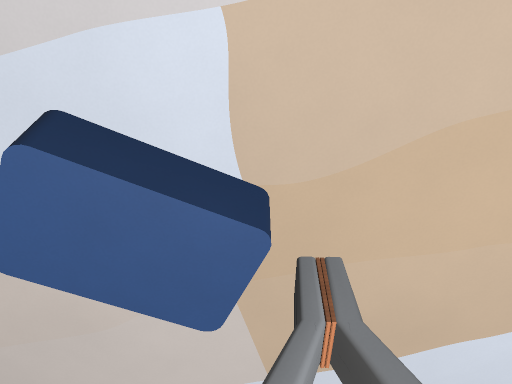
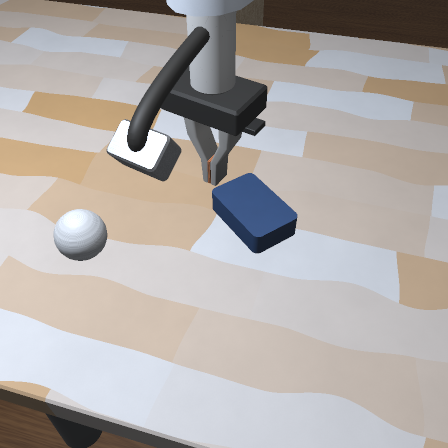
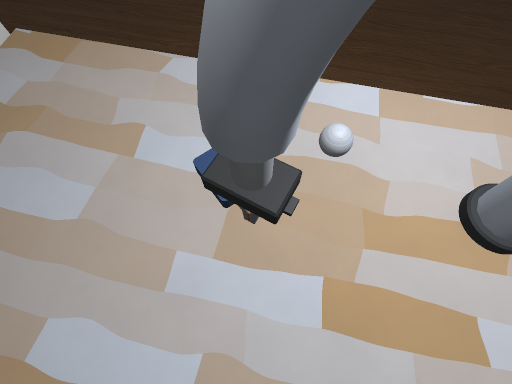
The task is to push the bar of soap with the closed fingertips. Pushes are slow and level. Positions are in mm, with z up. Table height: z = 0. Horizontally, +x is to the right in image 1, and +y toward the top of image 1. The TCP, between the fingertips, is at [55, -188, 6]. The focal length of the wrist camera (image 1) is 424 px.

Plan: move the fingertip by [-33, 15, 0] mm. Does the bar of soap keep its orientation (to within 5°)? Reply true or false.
true

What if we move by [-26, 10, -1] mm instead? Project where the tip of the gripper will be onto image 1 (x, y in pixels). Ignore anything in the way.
[246, 258]

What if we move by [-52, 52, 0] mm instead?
[160, 157]

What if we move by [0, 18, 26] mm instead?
[332, 297]
